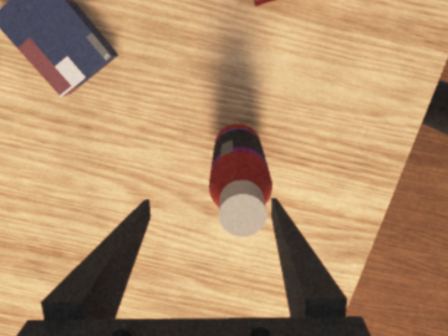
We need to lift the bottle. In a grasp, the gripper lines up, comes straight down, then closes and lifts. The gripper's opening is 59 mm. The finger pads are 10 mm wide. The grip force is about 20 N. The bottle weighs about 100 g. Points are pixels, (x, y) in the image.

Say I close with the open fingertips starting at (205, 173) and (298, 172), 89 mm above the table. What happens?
It slips out as the fingers close.
